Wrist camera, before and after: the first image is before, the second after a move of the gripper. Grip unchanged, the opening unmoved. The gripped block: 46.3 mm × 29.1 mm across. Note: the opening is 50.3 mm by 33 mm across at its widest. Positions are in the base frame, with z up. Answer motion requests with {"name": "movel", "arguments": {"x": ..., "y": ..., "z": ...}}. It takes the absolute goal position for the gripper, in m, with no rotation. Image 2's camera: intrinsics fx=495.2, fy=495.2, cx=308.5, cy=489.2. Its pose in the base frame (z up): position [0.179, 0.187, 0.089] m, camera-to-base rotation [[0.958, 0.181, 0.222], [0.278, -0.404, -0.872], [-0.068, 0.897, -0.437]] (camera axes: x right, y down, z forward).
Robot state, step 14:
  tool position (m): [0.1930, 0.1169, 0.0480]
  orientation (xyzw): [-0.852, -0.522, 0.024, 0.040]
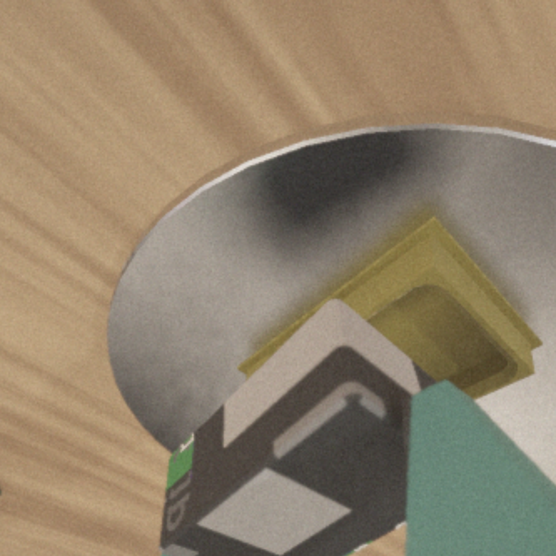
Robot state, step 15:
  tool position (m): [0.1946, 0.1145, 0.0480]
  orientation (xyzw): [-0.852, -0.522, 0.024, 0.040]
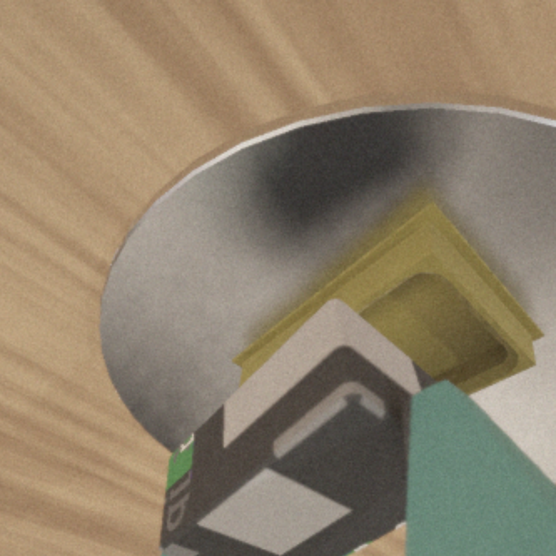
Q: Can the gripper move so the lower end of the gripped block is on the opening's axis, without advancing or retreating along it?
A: {"name": "movel", "arguments": {"x": 0.2143, "y": 0.1047, "z": 0.0480}}
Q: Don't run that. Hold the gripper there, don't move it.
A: {"name": "movel", "arguments": {"x": 0.1946, "y": 0.1145, "z": 0.0480}}
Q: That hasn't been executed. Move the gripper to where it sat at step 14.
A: {"name": "movel", "arguments": {"x": 0.1930, "y": 0.1169, "z": 0.0480}}
